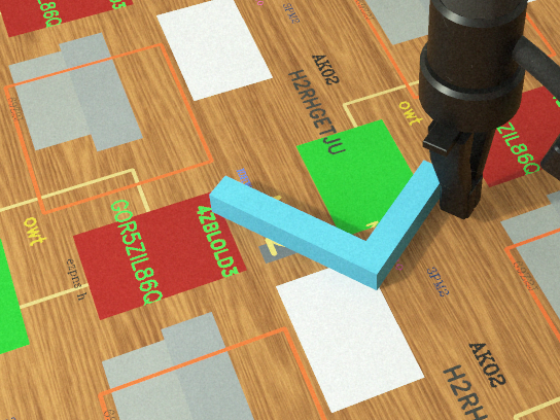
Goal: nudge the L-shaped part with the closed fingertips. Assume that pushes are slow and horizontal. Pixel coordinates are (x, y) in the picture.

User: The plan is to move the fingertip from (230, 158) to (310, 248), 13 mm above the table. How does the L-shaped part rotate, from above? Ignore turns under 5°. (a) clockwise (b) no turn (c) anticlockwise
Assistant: c
